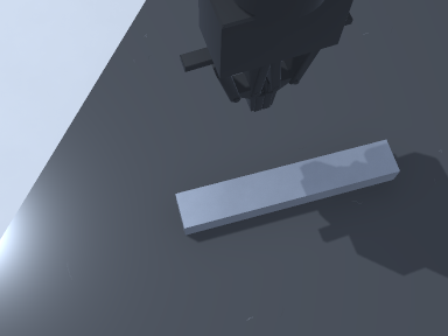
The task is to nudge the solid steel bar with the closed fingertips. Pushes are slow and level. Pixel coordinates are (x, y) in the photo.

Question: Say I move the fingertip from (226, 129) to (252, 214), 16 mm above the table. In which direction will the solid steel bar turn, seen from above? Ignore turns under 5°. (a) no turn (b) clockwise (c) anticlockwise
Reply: c
